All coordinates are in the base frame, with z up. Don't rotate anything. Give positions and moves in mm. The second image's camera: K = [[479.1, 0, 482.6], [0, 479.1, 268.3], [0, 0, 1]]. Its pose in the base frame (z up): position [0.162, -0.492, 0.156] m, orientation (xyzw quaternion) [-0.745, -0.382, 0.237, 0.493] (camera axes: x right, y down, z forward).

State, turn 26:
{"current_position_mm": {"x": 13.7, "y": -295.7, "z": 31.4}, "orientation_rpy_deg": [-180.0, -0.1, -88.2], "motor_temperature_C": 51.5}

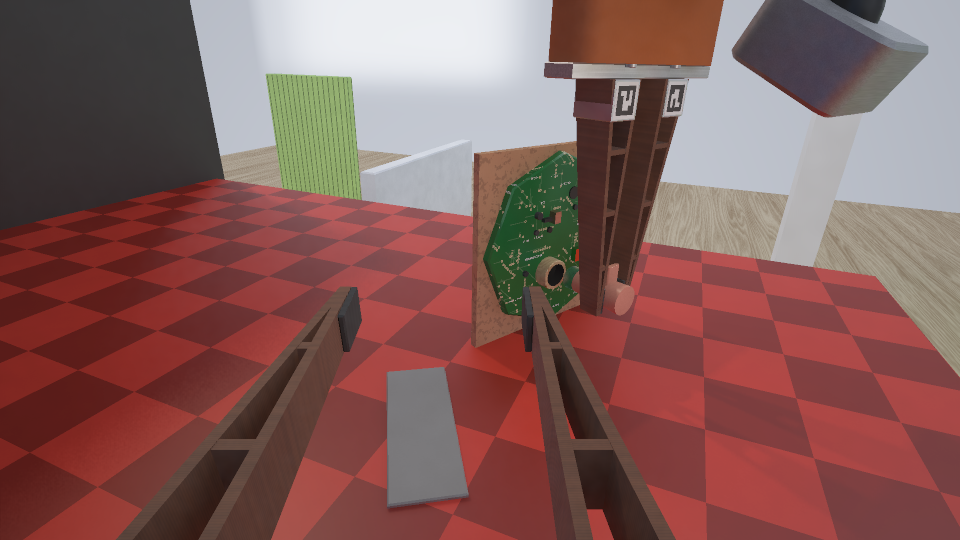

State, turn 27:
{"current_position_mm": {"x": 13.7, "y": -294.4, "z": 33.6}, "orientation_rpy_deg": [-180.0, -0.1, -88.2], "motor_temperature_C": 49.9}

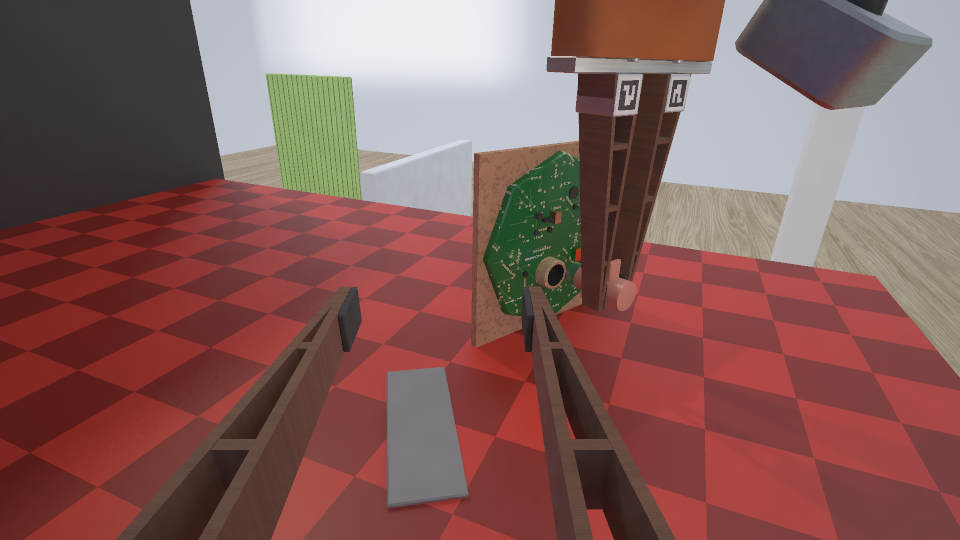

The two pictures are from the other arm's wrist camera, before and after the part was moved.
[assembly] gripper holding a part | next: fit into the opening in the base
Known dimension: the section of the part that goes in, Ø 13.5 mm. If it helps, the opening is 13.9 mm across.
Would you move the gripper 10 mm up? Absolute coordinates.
{"x": 13.7, "y": -294.4, "z": 43.6}
